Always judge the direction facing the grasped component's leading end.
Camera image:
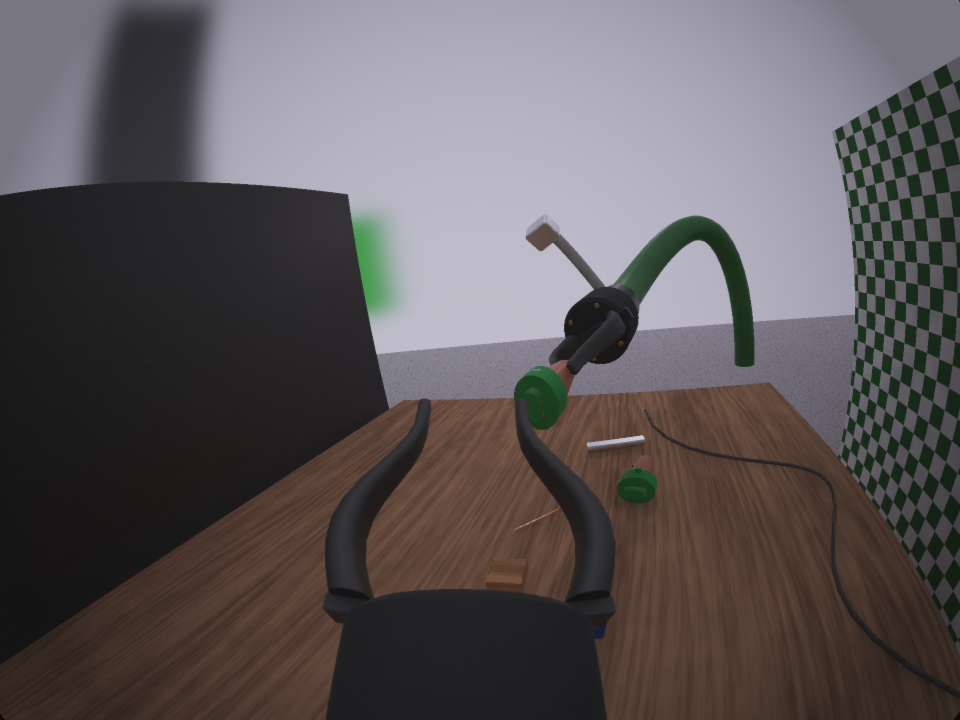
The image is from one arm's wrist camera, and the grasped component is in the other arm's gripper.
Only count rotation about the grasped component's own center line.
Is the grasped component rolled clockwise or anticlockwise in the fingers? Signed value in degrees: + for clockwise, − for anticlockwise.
27
